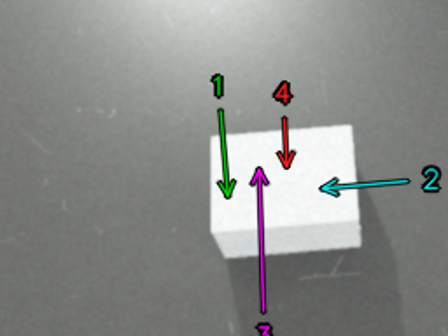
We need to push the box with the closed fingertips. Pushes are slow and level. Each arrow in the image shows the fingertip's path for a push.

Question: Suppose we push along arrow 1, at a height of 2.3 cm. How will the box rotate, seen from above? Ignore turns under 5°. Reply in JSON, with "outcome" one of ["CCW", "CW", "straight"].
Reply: {"outcome": "CCW"}
